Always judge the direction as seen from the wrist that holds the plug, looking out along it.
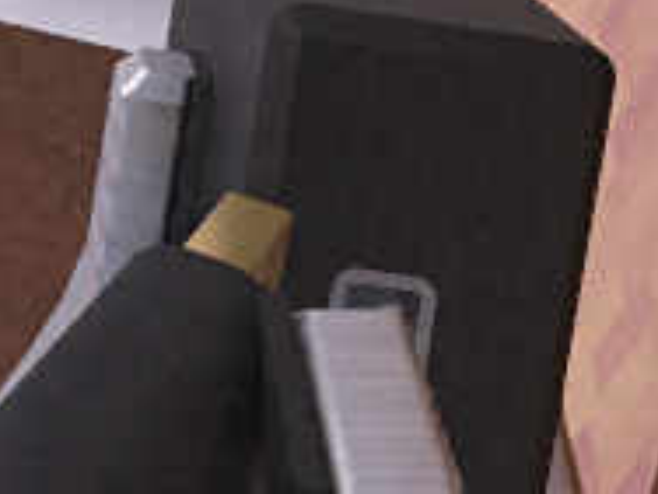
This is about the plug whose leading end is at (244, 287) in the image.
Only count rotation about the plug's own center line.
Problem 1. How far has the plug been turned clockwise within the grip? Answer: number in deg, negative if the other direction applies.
11.9
